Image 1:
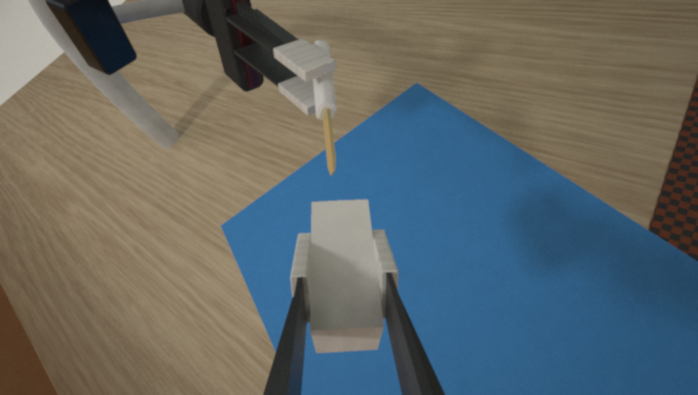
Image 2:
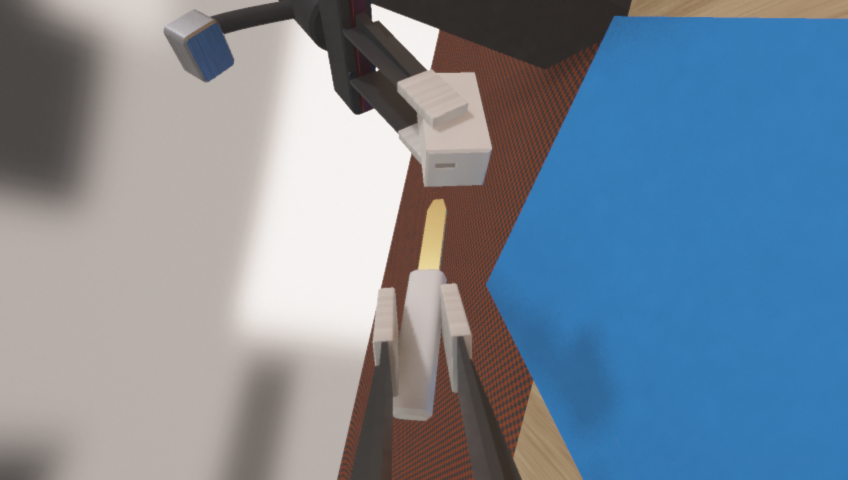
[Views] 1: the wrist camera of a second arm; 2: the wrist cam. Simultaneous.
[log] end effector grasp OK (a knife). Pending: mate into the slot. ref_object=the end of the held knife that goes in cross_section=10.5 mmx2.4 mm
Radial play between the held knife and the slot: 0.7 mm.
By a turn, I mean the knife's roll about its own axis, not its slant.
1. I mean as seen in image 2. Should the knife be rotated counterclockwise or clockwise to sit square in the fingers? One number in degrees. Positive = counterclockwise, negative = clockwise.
-15
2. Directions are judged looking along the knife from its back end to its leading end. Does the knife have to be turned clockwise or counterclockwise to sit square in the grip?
clockwise
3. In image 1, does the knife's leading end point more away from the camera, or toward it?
toward
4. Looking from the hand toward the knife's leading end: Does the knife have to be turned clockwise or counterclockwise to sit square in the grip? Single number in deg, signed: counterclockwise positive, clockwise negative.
-15
